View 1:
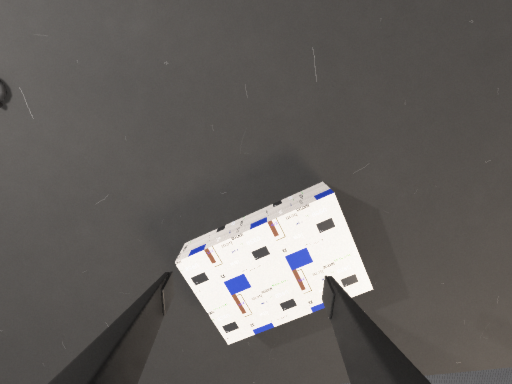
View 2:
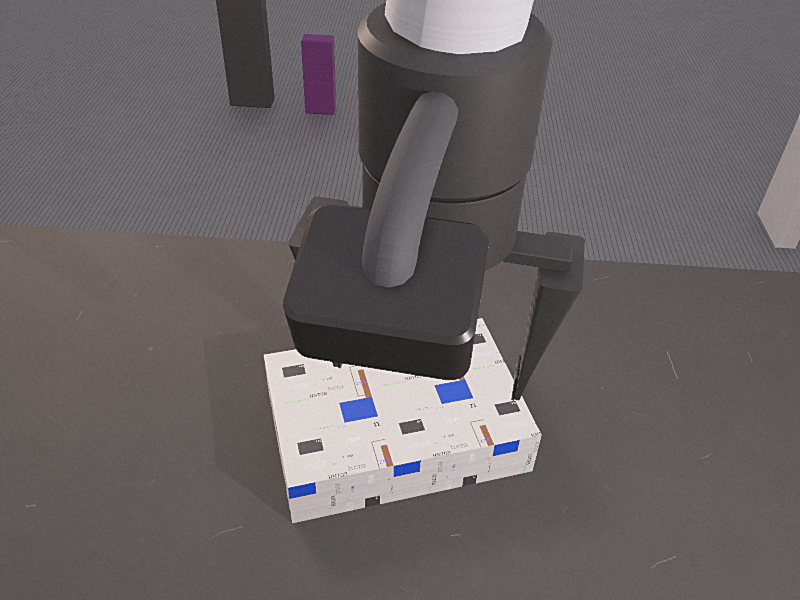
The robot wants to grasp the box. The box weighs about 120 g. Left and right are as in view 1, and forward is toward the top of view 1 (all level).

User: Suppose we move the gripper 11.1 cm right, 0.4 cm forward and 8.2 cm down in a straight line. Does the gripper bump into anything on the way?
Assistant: Yes.
